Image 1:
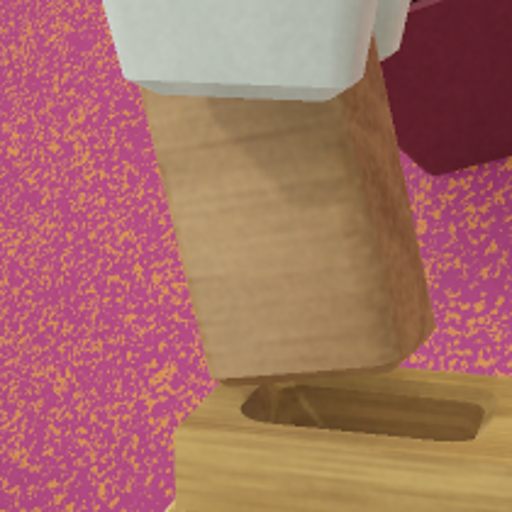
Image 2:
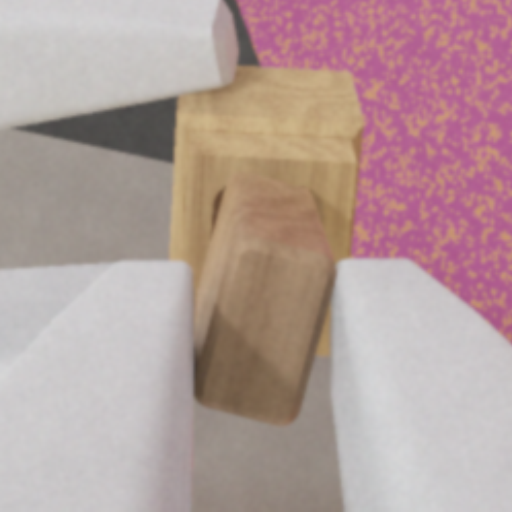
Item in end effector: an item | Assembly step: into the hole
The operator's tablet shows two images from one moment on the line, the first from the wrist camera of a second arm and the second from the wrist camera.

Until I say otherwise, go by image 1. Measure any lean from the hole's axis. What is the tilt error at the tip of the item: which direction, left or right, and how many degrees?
Right, 14°

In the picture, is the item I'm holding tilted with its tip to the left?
No

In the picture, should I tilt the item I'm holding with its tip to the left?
Yes

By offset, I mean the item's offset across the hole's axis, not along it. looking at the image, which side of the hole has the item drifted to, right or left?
left

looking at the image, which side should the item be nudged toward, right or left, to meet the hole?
right

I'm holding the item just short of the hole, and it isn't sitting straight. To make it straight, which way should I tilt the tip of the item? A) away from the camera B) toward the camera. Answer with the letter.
A

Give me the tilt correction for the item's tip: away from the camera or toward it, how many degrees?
Away from the camera, 3°

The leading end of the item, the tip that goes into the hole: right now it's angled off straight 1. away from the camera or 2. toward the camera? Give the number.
2

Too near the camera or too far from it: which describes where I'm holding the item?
Too near the camera.

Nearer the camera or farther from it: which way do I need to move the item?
Farther from it.

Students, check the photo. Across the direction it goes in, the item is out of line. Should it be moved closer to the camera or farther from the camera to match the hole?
Farther
